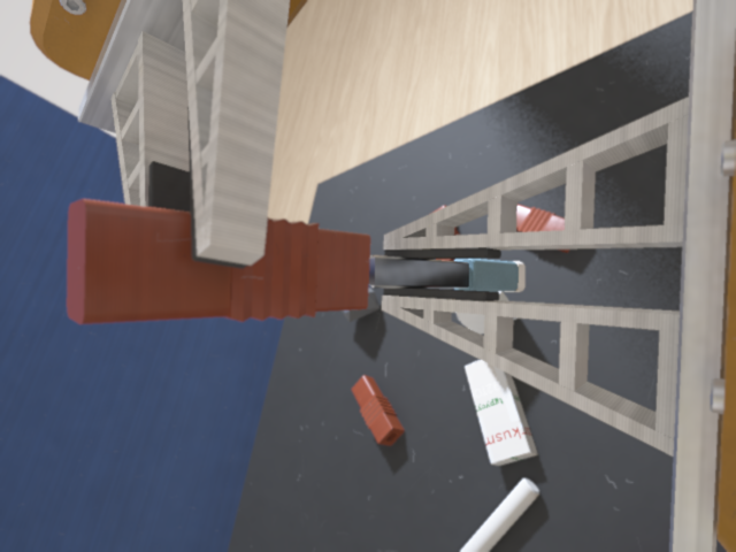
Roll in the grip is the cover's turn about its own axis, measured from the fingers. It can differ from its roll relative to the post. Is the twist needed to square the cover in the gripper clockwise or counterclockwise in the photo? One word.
counterclockwise
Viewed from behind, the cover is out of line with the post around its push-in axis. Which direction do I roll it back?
Counterclockwise
